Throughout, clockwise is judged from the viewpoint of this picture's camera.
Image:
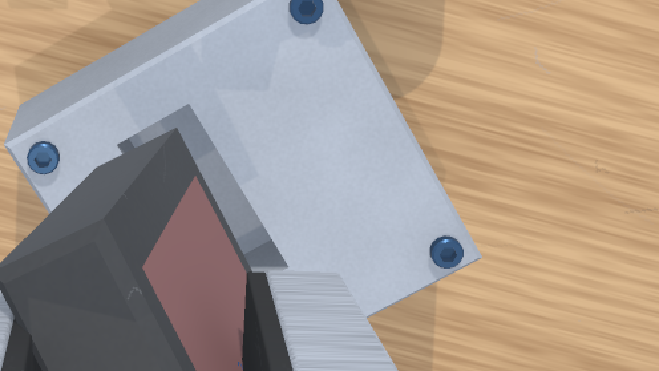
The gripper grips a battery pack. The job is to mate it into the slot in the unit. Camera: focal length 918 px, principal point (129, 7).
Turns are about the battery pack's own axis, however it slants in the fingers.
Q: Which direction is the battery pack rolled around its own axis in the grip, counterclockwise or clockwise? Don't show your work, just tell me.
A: Counterclockwise
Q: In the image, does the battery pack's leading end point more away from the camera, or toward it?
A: Away
